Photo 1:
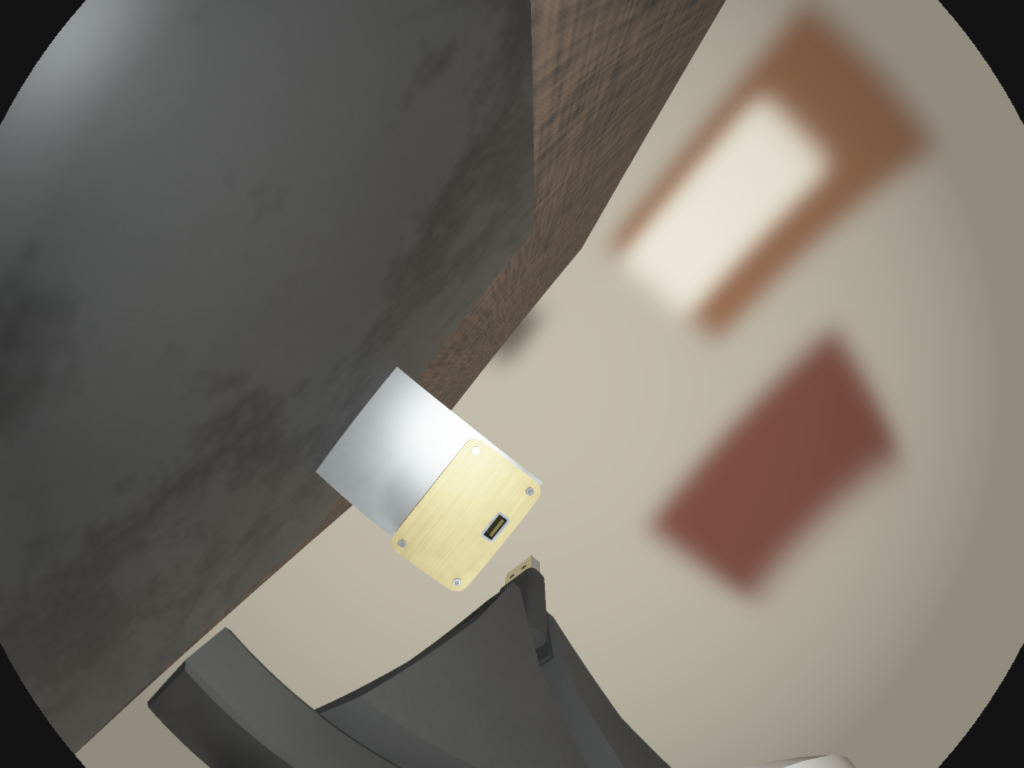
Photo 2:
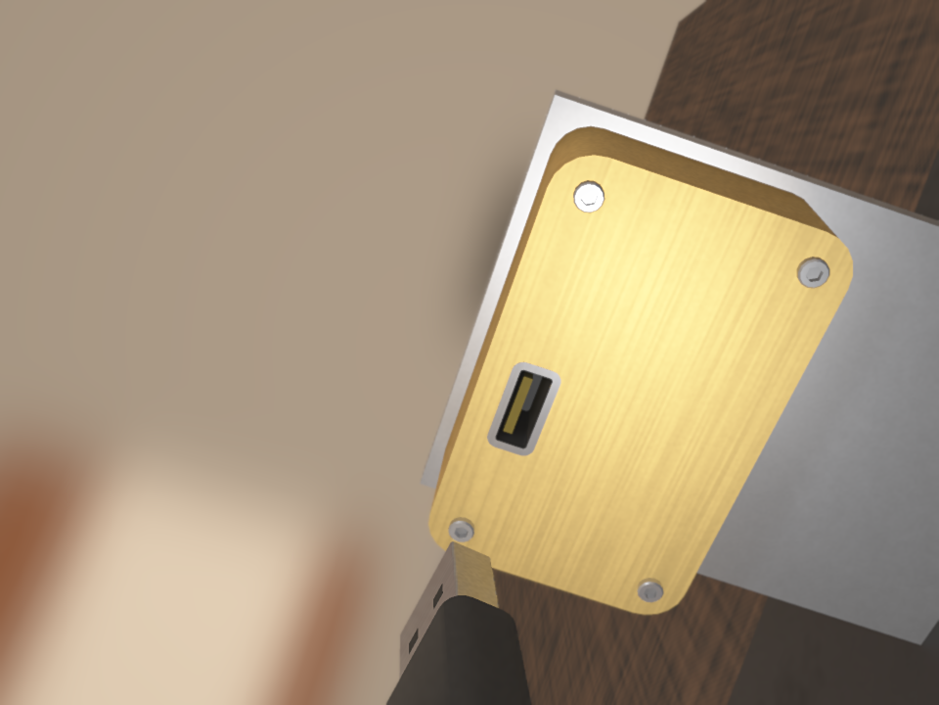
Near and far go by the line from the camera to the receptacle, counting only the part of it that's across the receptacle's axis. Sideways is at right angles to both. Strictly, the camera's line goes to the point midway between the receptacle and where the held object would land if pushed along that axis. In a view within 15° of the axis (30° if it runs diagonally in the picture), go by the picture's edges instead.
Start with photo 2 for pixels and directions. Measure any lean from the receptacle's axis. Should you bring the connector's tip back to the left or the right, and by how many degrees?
The right, 8°

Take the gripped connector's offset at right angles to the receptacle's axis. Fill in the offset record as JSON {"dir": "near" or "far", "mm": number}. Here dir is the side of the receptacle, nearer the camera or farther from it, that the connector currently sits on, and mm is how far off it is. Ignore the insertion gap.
{"dir": "near", "mm": 1}

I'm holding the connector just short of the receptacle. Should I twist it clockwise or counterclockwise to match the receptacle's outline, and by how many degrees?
Counterclockwise, 9 degrees.

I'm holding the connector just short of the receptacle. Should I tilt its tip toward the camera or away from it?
Toward the camera.

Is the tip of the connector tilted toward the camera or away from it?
away

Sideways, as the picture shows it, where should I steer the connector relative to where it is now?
Further right

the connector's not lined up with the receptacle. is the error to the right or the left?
to the left

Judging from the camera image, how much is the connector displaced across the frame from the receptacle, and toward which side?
6 mm toward the left
